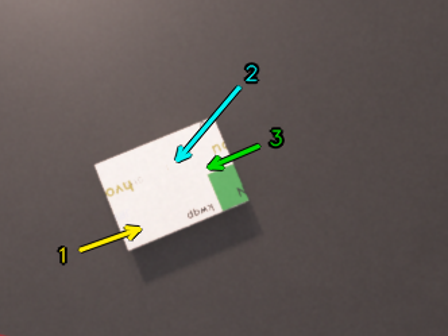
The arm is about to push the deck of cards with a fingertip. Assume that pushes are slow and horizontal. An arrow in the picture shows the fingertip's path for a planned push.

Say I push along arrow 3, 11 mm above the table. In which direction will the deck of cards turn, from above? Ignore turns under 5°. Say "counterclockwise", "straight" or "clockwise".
straight
